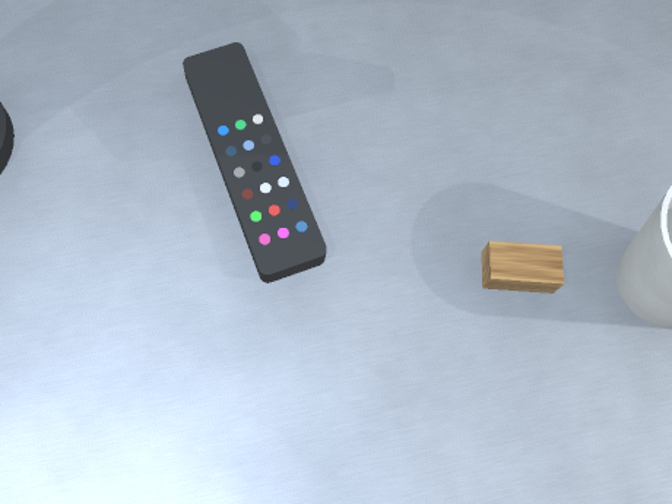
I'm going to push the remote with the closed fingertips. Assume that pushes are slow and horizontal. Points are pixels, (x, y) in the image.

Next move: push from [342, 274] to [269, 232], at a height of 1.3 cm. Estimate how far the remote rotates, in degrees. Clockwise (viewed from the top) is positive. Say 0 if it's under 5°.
11

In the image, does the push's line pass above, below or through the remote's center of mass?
Below it

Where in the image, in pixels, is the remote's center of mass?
[251, 156]

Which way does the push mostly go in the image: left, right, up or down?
left
